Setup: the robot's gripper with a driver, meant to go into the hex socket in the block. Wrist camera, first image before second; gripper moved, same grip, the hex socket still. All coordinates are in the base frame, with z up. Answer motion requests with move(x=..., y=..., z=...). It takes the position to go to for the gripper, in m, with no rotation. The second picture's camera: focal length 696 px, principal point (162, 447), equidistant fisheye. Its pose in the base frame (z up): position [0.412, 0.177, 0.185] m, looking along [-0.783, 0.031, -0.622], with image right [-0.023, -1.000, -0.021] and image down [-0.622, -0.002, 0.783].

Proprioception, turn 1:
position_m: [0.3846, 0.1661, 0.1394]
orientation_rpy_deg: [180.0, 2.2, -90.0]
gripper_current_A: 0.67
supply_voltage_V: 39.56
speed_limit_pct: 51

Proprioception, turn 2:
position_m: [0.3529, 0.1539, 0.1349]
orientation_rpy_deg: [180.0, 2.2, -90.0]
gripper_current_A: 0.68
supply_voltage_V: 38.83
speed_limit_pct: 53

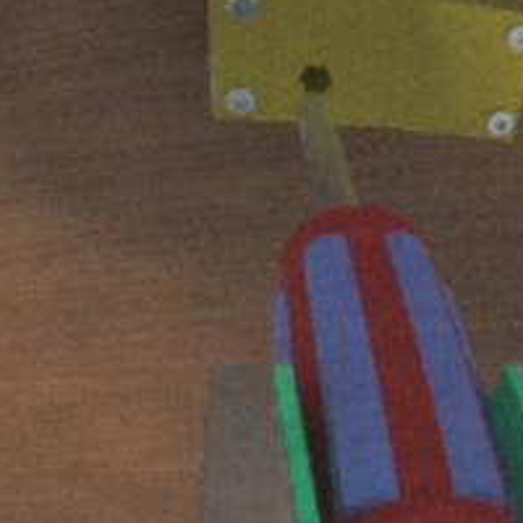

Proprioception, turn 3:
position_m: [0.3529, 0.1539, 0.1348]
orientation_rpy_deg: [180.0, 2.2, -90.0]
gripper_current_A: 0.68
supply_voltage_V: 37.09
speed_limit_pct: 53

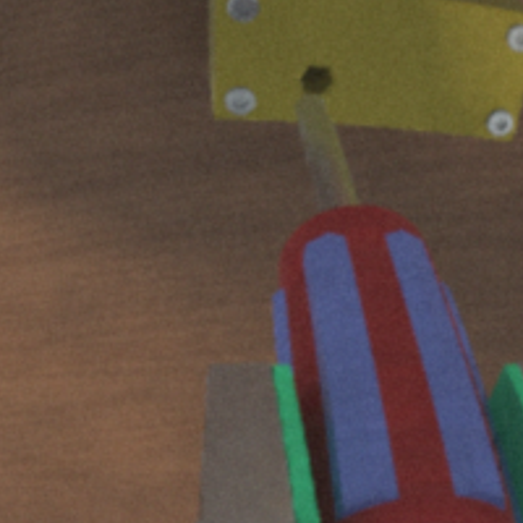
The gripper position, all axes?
[0.3529, 0.1539, 0.1348]

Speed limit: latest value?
53%

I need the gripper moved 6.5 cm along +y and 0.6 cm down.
move(x=0.3529, y=0.2189, z=0.1288)
